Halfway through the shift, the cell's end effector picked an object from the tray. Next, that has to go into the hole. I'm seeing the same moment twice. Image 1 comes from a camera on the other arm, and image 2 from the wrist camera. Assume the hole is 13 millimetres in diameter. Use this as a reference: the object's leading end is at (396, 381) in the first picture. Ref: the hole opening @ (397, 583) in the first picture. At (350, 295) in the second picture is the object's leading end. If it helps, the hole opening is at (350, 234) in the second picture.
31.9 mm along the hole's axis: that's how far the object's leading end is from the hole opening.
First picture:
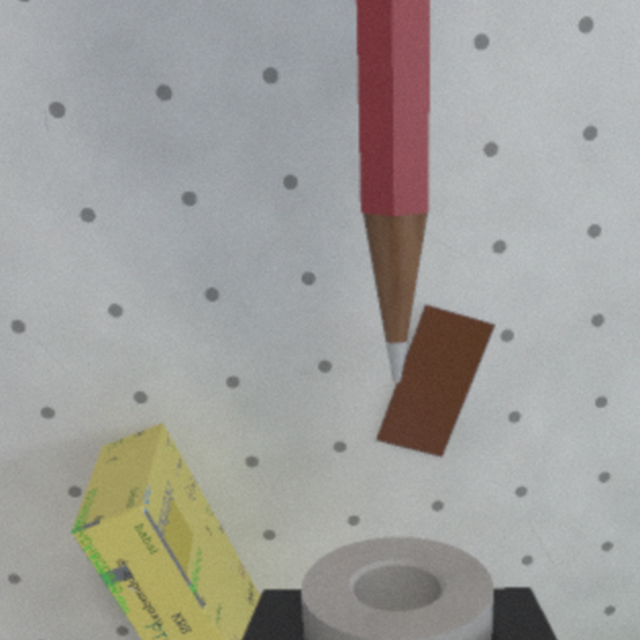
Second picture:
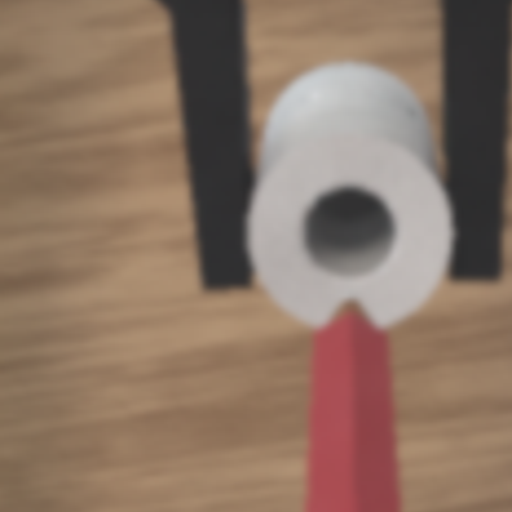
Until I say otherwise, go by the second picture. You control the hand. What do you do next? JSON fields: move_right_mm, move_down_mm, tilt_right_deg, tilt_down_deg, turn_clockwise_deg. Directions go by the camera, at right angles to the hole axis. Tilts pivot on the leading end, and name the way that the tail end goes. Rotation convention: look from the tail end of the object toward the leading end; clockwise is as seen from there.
{"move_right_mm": 0.2, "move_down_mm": 0.0, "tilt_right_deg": 0, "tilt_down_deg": -1, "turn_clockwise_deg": 0}
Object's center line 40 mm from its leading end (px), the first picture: (394, 66)
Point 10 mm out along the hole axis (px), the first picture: (396, 524)
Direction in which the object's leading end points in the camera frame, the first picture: [0.01, 0.93, 0.36]
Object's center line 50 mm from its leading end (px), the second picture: (351, 435)
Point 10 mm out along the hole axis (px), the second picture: (350, 251)
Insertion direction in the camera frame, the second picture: [-0.01, -0.23, 0.97]
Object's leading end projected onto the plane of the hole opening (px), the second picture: (348, 234)
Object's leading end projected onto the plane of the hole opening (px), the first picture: (398, 583)
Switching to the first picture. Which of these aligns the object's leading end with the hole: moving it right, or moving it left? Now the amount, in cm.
Left, 0.02 cm
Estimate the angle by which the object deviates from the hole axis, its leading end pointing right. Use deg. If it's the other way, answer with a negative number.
-0.1
